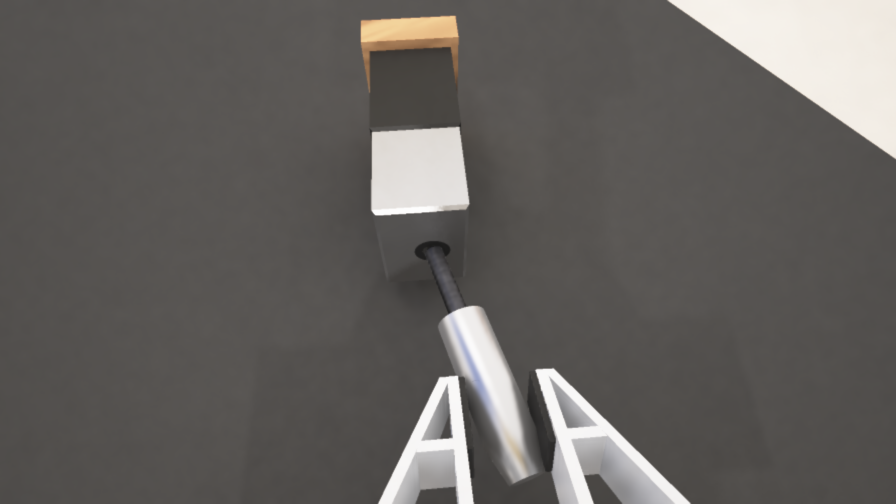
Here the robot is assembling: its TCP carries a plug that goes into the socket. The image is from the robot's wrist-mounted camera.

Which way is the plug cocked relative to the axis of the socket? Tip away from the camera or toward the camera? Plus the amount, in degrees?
away, 0.2°

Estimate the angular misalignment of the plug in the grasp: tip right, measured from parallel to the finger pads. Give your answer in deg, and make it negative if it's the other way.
-15.2

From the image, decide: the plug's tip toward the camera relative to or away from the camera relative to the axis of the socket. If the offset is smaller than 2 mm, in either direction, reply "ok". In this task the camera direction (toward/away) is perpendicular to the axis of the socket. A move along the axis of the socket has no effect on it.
toward

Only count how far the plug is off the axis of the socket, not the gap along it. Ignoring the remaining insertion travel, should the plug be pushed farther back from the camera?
Yes.

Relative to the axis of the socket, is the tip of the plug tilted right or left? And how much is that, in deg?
left, 15.2°
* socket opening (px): [432, 250]
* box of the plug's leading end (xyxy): [426, 245, 438, 253]
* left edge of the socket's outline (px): [422, 251]
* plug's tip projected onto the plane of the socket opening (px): [432, 243]
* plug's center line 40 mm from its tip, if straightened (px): [446, 437]
